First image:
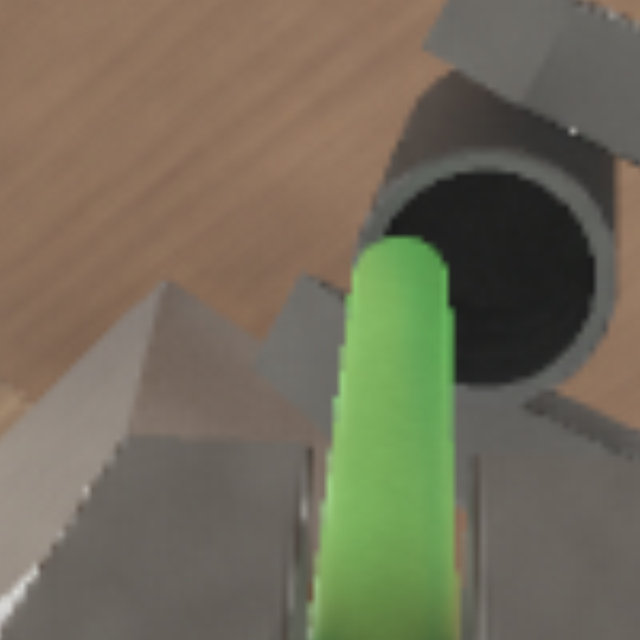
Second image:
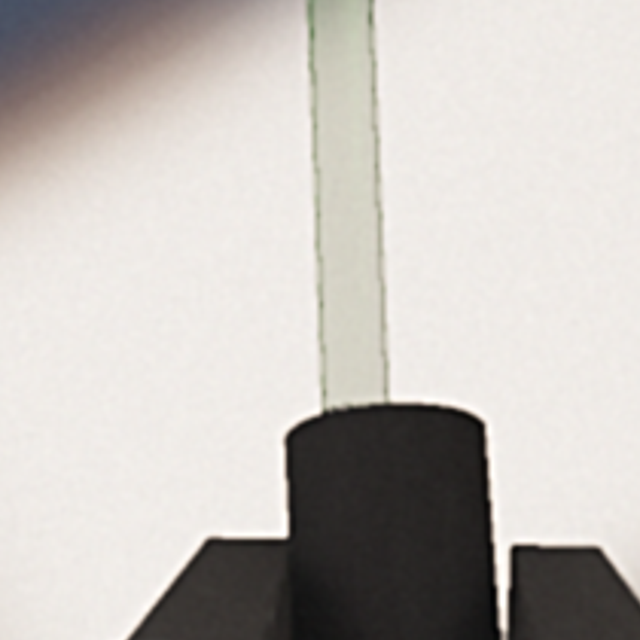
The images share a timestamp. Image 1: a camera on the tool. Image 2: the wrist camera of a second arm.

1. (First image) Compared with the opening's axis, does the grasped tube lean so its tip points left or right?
left
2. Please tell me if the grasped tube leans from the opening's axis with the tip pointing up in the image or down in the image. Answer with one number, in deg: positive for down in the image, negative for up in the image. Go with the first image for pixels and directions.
0
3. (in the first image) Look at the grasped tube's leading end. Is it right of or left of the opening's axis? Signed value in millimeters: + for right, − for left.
-5
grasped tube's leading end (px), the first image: (400, 284)
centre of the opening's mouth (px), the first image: (484, 279)
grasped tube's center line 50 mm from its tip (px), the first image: (392, 446)
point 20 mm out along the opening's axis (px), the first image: (473, 333)
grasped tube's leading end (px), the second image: (355, 412)
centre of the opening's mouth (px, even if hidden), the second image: (384, 429)
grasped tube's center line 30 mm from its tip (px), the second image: (343, 73)
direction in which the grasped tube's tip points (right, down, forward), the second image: [0.02, 0.98, -0.18]
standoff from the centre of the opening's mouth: 3 mm
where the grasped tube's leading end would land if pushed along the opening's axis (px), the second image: (357, 445)
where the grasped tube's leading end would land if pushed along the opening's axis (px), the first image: (402, 276)
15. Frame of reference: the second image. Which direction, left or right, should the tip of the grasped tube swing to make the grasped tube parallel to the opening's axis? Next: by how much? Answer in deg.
right, 1°
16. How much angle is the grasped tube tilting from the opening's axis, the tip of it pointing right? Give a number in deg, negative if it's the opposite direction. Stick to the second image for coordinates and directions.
-1
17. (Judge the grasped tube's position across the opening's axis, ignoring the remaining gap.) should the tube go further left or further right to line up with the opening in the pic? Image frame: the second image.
further right
